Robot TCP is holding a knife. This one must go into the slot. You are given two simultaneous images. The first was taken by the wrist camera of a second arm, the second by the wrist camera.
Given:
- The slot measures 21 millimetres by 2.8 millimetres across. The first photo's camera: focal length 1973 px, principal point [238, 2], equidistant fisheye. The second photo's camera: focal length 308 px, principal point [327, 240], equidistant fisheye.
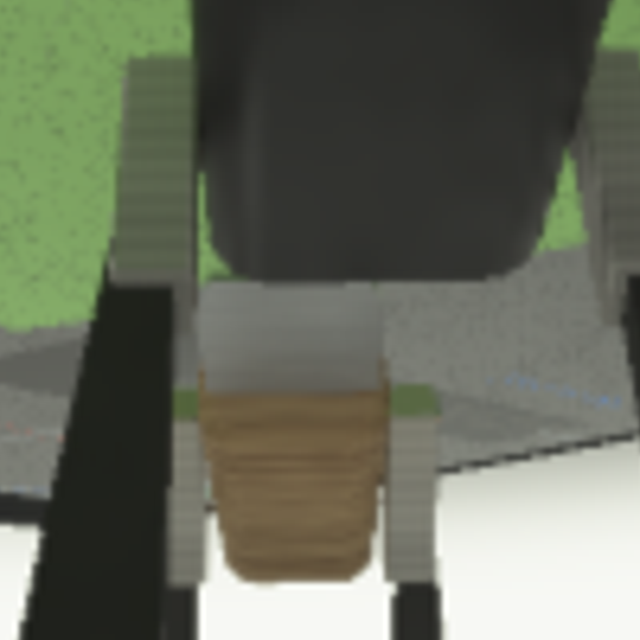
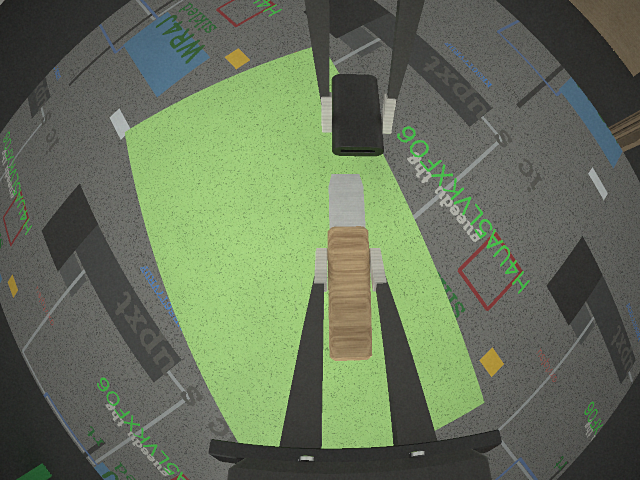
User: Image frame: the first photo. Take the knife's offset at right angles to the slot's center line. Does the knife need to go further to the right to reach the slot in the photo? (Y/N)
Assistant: Y
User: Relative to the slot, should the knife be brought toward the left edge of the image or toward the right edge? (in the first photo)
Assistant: It should be brought toward the right edge.
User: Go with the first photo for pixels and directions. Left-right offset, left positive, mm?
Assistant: 7.9 mm
